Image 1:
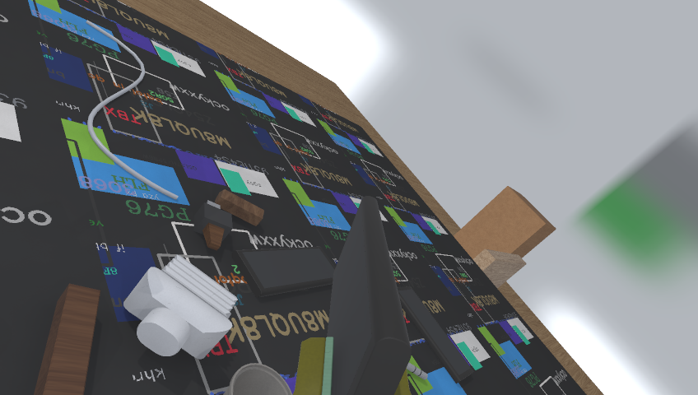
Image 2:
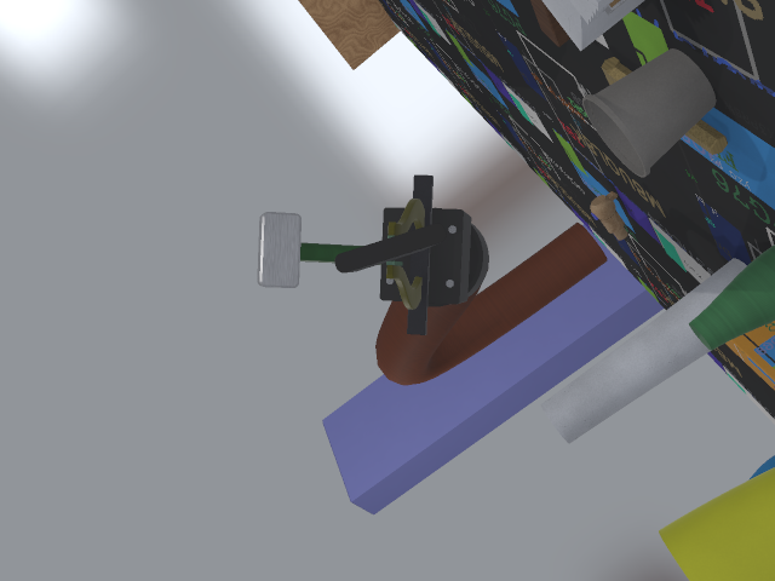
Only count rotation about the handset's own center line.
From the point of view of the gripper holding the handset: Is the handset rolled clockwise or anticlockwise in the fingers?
clockwise

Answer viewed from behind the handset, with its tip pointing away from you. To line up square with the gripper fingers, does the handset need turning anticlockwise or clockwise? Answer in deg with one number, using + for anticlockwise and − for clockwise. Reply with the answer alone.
20

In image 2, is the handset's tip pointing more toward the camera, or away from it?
toward

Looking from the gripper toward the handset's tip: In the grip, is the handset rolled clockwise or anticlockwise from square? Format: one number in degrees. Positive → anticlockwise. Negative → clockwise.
-20

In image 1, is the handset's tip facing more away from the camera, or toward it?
away
